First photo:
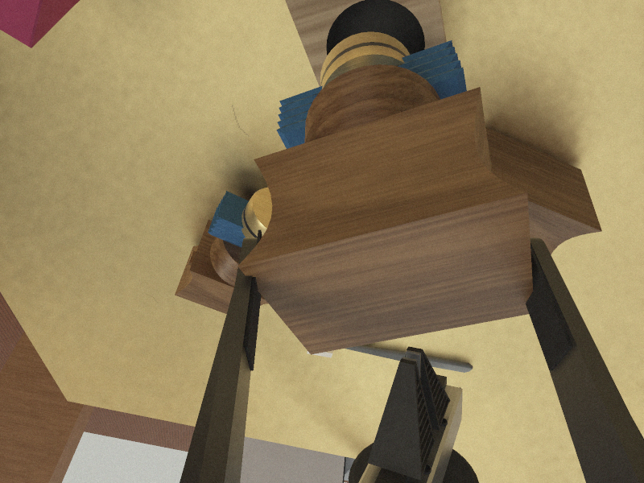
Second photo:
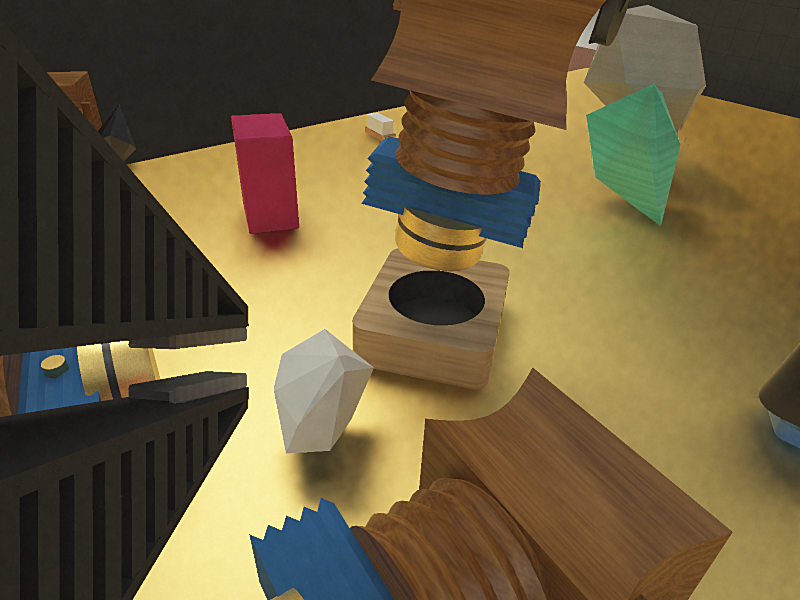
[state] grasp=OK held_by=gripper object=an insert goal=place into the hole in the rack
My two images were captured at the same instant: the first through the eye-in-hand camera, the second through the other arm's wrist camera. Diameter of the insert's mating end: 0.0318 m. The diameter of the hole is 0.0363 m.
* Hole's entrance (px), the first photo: x=374, y=49
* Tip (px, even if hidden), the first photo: x=366, y=76
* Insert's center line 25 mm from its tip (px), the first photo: x=372, y=117
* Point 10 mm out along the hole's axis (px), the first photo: x=373, y=63
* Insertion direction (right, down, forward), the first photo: [0.13, -0.78, 0.62]
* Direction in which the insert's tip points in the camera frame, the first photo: [0.00, -0.75, 0.66]
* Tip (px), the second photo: x=437, y=247
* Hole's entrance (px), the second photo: x=436, y=295
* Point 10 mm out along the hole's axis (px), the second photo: x=438, y=273
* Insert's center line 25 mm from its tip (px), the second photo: x=453, y=182
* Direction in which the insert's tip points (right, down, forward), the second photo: [-0.18, 0.79, 0.59]
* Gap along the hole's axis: 20.0 mm
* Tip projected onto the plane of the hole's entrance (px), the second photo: x=433, y=293
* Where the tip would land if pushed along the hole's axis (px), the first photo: x=370, y=46
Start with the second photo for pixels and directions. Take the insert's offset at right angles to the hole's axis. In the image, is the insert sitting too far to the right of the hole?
No
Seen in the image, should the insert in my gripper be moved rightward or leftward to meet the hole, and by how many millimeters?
Rightward, 1.2 mm
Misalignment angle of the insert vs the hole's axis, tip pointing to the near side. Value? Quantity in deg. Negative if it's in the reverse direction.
-1
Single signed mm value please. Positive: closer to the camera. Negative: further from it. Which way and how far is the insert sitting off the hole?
-1.7
